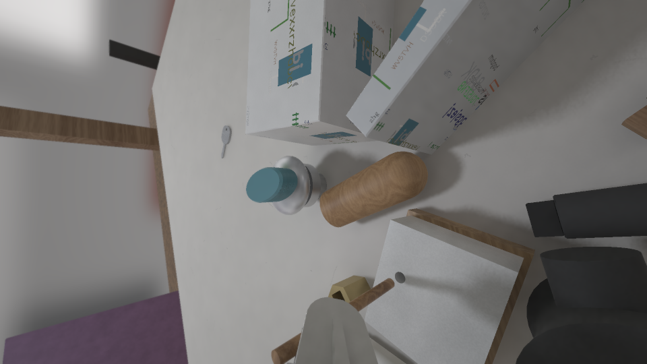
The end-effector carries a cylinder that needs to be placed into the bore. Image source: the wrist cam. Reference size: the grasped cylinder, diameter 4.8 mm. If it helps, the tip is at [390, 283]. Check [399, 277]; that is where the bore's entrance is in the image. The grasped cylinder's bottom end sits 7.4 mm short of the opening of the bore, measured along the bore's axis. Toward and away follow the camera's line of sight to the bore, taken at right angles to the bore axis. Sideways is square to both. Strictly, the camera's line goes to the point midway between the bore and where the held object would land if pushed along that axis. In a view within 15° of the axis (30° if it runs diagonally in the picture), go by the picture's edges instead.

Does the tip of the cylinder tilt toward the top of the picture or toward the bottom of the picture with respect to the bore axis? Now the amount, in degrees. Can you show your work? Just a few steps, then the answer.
Tip at [390, 283]
50 mm back along its center line: [317, 330]
If it were straight, that would be at [320, 325]
The difference has a component of 3.9 px toward the bottom of the picture
At about 3.23 px/mm, that's 3.9 / 3.23 = 1.2 mm
Its tail end leans asin(1.2 / 50) = 1° that way, so its tip points toward the top of the picture
Final answer: 1° up
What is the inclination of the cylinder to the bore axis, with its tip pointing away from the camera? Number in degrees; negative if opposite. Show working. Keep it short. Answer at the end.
If it were straight, the cylinder would be seen about 35° from end-on
It's seen about 38° from end-on
Its tail end leans 38 - 35 = 3° further from the camera, so its tip points nearer to the camera
Final answer: -3
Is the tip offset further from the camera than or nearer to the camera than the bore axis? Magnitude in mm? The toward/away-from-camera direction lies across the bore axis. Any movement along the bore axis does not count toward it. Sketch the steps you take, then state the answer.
Tip at [390, 283], bore at [399, 277]
Gap along the axis ≈ 7.4 mm
Pushed straight in, it lands at [397, 278]
Its miss has a component of 3.0 px further from the camera
Scale that way ≈ 1.61 px/mm
Offset = 3.0 / 1.61 = 1.9 mm
Final answer: 1.9 mm further
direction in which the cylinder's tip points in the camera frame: [0.71, -0.04, 0.70]
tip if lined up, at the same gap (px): [393, 281]
